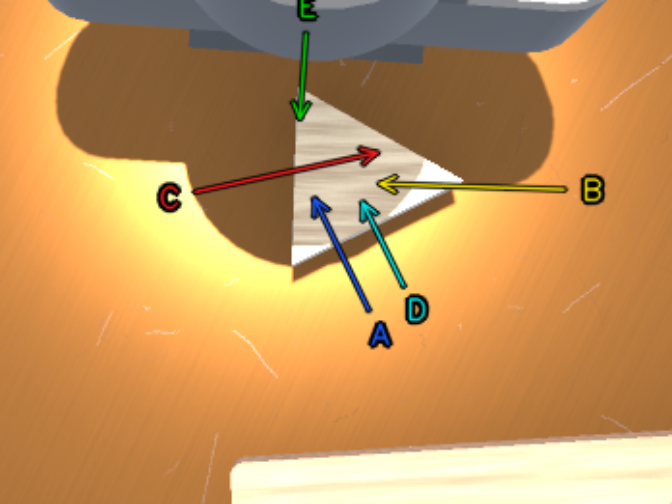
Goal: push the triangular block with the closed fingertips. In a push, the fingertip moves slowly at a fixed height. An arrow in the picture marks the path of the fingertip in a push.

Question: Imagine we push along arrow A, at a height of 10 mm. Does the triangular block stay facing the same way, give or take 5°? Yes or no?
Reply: No

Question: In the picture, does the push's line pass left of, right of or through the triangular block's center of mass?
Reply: Left of it

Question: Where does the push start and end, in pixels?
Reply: From (368, 310) to (314, 199)
